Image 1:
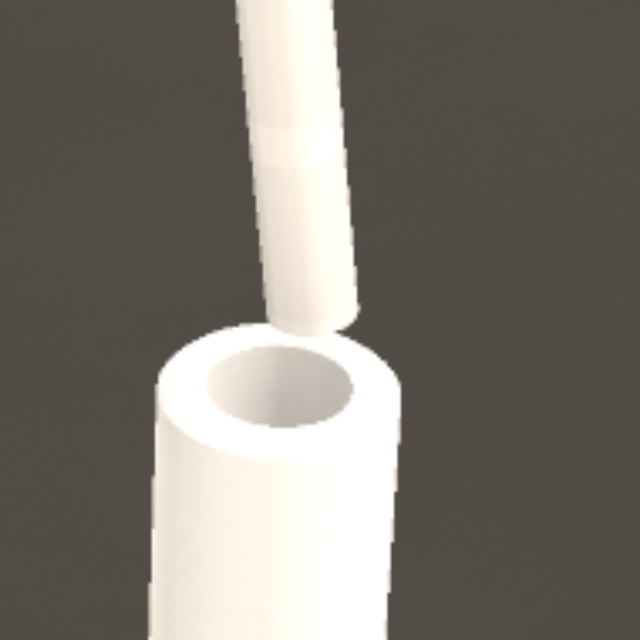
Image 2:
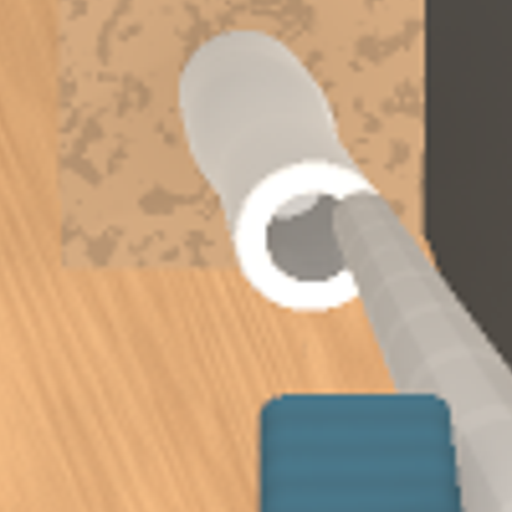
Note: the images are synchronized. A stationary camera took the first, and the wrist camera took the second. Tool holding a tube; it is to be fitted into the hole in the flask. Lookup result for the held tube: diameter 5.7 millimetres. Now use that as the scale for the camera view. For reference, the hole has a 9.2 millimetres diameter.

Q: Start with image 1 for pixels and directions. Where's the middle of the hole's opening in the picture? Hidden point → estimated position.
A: (279, 386)
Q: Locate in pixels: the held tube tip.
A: (312, 312)
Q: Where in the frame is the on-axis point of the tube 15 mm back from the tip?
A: (293, 100)
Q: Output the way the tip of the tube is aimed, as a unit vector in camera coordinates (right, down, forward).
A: [0.09, 0.83, 0.55]
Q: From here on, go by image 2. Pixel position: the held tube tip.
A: (362, 219)
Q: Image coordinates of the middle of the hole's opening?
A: (312, 237)
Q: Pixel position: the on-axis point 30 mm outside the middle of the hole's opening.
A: (353, 320)
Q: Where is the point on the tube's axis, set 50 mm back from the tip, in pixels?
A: (408, 304)
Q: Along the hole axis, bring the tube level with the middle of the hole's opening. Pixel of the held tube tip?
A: (358, 214)
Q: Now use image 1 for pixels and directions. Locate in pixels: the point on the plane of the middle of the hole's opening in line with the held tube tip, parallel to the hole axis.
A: (310, 346)
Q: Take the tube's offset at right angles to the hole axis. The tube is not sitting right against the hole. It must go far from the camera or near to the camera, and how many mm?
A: Near to the camera, by 4.6 mm.
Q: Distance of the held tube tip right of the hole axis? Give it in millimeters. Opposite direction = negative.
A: 1.8
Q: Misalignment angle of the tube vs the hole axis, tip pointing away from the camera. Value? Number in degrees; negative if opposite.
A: -2
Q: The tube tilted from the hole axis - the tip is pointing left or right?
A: right
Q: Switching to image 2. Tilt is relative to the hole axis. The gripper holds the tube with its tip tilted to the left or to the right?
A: The tip is tilted to the right.
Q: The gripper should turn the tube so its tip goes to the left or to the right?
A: So the tip goes to the left.
